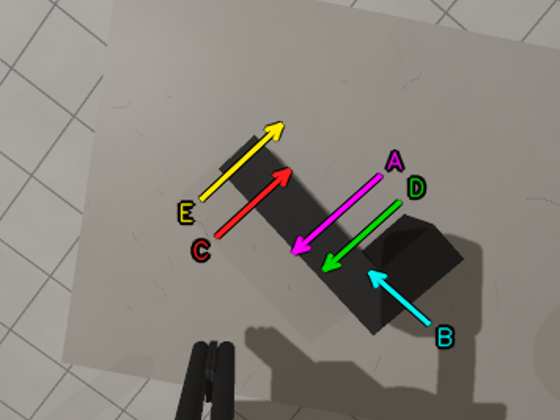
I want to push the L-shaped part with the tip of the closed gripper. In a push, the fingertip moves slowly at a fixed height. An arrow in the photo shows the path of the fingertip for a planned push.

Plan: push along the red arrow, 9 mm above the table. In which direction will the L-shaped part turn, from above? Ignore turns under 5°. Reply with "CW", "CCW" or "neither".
CW
